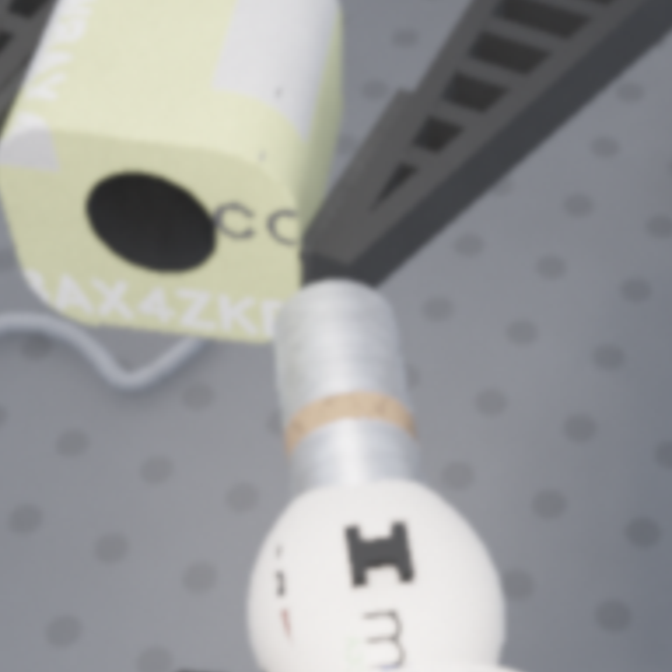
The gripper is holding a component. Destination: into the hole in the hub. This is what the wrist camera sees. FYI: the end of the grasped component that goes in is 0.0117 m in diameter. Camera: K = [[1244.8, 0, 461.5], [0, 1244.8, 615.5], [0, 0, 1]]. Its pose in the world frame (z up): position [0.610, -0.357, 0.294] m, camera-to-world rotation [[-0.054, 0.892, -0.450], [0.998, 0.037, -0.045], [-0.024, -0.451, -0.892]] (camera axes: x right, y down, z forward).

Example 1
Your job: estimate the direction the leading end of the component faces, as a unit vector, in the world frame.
[-0.97, -0.22, -0.05]

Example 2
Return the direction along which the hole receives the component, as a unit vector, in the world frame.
[-1.00, 0.04, -0.07]

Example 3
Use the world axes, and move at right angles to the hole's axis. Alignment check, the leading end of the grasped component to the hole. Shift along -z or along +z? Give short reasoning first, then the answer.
Move right ≈ -19.0 mm, along [0.06, 0.94, -0.34]
Move farther from the camera ≈ 4.9 mm, along [0.05, -0.34, -0.94]
z: -19.0 × -0.34 + 4.9 × -0.94 = 1.9 mm
So: +z

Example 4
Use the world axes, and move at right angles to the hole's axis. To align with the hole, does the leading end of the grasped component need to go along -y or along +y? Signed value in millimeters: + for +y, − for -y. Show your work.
Move right ≈ -19.0 mm, along [0.06, 0.94, -0.34]
Move farther from the camera ≈ 4.9 mm, along [0.05, -0.34, -0.94]
y: -19.0 × 0.94 + 4.9 × -0.34 = -19.5 mm
So: -19.5

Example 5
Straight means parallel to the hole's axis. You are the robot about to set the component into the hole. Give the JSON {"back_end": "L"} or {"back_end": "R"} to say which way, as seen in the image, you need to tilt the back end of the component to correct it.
{"back_end": "L"}

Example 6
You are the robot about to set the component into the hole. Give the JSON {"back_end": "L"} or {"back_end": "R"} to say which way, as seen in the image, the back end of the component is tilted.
{"back_end": "R"}

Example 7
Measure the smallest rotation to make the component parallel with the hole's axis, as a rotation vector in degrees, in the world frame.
[1, -1, -14]

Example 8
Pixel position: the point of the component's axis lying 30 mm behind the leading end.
(373, 588)

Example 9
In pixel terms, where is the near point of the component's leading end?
(347, 282)

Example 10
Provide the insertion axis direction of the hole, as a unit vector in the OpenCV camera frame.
[0.09, -0.86, 0.51]

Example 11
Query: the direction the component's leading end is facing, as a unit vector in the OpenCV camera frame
[-0.16, -0.86, 0.49]

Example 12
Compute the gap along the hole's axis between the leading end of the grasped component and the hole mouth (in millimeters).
10.2 mm

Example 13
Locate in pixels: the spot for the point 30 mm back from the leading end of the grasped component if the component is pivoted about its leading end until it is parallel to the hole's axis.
(281, 588)

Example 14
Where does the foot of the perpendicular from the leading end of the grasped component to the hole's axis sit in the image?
(128, 299)

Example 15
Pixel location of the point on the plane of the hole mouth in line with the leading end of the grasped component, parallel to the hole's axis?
(348, 249)
